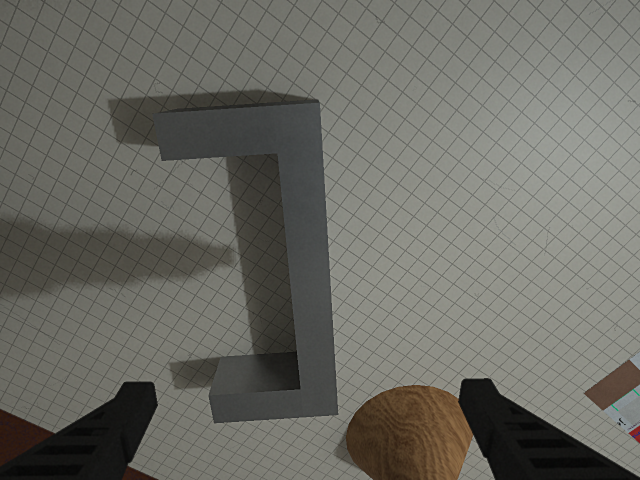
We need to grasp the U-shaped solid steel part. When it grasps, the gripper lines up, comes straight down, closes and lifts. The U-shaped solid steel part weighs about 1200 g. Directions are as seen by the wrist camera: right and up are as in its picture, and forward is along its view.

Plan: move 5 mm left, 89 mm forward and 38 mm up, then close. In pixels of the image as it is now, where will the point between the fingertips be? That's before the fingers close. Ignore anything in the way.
(304, 253)

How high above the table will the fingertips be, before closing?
8 mm

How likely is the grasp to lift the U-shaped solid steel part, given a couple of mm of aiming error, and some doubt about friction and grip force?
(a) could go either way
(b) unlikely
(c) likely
c

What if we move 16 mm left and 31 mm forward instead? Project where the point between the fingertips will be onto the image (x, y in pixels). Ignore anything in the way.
(268, 361)

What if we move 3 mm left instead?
(300, 392)

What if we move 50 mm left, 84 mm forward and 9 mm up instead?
(213, 311)

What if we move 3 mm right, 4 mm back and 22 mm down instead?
(320, 473)

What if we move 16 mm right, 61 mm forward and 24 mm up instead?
(348, 287)

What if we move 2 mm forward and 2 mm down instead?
(309, 397)

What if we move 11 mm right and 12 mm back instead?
(350, 408)
